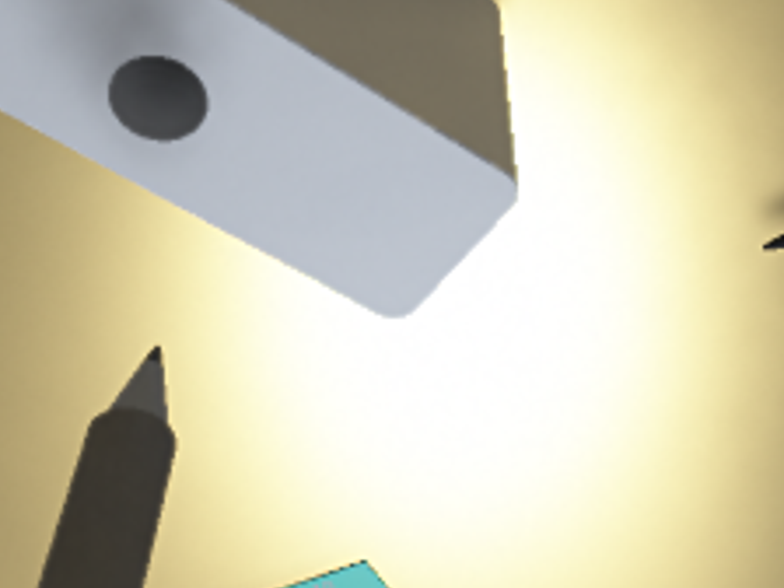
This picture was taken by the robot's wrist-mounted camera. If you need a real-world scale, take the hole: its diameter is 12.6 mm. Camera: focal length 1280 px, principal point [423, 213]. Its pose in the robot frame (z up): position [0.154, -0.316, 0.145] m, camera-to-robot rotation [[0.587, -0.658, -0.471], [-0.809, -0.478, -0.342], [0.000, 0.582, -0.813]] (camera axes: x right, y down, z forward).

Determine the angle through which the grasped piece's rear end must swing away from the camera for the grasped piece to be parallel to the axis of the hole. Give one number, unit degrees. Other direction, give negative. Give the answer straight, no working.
0
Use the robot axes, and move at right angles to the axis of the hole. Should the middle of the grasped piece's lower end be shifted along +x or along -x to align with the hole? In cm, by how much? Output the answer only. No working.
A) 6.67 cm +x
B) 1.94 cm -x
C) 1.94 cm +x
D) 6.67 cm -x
C
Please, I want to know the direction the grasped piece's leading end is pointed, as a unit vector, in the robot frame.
[0.00, -0.02, -1.00]
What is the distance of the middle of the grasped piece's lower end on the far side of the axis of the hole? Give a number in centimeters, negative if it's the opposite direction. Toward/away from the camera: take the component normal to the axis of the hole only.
2.27
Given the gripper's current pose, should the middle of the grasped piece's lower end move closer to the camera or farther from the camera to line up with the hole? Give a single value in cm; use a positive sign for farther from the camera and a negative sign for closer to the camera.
-2.27
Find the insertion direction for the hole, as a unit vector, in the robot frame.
[0.00, 0.00, -1.00]
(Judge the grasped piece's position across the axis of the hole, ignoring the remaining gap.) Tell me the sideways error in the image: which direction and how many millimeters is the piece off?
Right, 8.4 mm
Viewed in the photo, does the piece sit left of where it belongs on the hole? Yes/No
No
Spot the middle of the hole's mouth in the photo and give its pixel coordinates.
[158, 99]
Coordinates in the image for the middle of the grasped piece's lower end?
[157, 348]
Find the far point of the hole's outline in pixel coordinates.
[147, 139]
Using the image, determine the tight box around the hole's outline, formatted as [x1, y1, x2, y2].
[108, 55, 207, 141]
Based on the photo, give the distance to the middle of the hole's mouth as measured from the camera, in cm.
16.6 cm
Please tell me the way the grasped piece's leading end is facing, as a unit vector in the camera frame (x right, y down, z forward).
[0.01, -0.58, 0.82]
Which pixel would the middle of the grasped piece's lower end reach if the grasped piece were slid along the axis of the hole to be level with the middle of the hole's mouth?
[181, 251]
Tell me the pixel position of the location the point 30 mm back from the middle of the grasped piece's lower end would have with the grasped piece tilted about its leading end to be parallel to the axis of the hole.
[109, 537]
